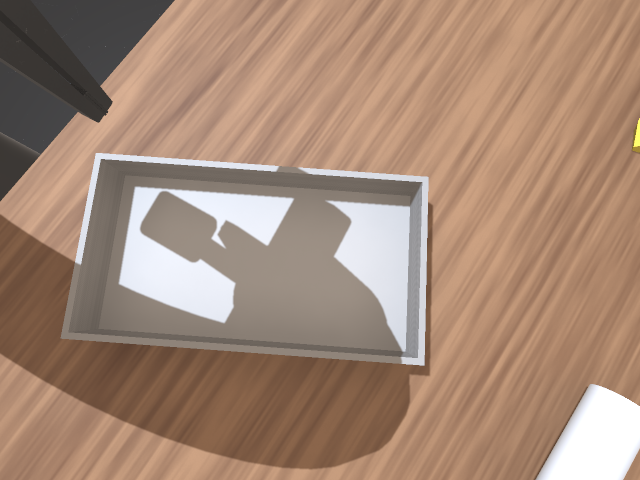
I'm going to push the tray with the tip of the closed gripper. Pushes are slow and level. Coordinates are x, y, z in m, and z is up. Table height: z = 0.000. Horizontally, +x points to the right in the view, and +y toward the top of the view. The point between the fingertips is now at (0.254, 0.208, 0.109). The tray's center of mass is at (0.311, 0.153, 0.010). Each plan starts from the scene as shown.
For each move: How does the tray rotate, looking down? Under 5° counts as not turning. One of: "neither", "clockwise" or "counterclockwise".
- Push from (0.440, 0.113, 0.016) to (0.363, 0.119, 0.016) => clockwise
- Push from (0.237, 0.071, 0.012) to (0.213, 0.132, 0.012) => clockwise
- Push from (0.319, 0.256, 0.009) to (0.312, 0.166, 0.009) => neither
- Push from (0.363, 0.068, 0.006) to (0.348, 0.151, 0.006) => counterclockwise
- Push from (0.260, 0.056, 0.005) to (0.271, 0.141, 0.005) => clockwise
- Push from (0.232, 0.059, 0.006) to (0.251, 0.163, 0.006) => clockwise
